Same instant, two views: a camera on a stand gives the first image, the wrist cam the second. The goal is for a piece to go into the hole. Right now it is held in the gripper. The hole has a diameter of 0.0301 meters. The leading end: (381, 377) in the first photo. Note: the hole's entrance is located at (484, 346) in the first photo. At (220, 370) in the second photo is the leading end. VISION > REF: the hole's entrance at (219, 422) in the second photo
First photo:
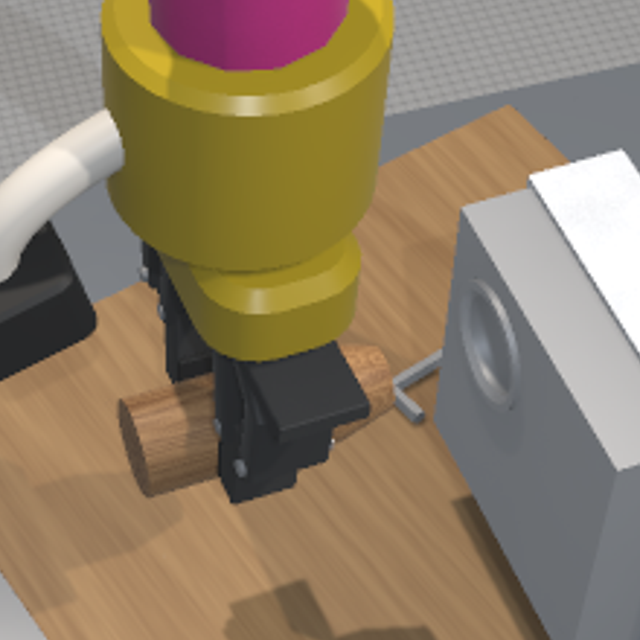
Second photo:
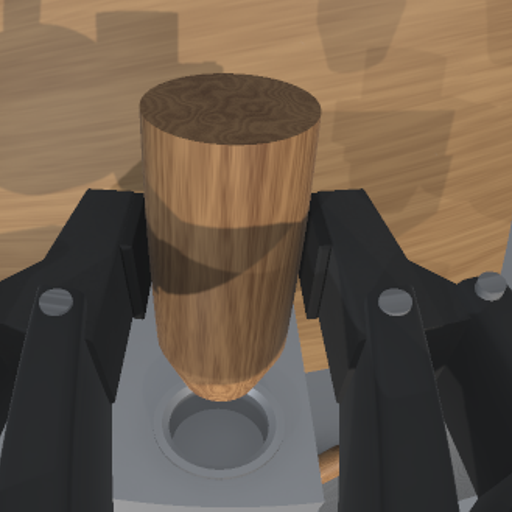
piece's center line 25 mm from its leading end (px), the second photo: (222, 311)
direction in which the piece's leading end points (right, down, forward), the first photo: [0.95, -0.28, 0.12]
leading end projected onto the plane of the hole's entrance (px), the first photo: (485, 347)
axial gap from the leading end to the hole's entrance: 31.8 mm
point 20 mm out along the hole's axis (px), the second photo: (220, 392)
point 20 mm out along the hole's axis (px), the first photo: (420, 365)
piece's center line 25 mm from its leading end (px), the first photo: (299, 401)
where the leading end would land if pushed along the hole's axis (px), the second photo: (218, 422)
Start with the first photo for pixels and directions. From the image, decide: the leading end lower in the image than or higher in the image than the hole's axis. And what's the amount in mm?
0.2 mm lower
